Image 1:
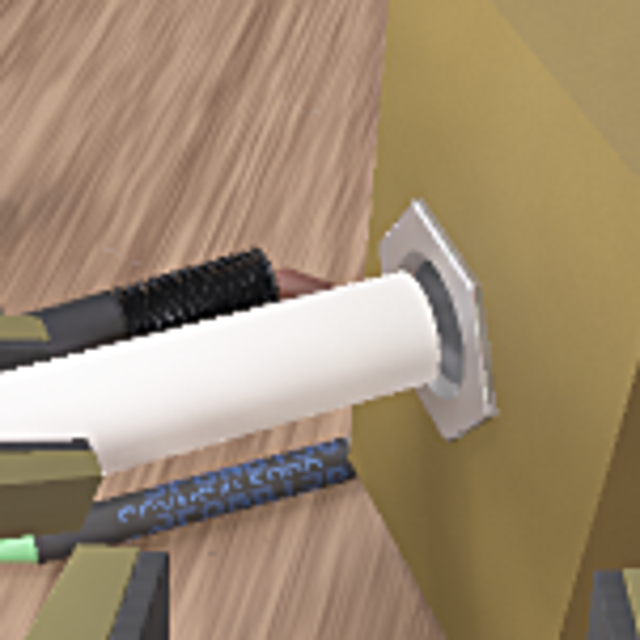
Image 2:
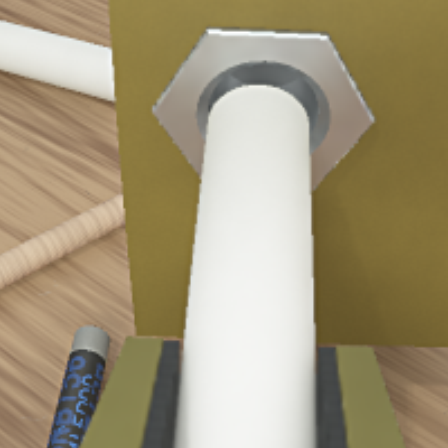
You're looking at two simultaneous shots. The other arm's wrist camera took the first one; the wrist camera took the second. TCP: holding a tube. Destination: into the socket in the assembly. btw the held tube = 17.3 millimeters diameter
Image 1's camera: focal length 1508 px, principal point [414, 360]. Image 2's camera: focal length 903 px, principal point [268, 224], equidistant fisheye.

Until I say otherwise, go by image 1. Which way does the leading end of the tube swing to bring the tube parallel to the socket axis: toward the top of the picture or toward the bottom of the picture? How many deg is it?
0°

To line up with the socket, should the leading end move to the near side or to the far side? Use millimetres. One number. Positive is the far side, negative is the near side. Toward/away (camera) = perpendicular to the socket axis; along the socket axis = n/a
-0.9
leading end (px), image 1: [414, 327]
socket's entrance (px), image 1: [429, 325]
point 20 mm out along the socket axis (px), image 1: [305, 358]
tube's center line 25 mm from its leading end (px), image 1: [258, 369]
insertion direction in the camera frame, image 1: [0.90, -0.25, 0.35]
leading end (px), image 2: [258, 126]
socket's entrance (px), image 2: [263, 117]
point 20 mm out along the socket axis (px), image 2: [260, 193]
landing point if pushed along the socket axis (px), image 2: [258, 119]
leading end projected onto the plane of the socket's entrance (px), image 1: [426, 324]

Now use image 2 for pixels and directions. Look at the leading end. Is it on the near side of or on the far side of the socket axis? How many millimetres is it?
0.5 mm to the far side
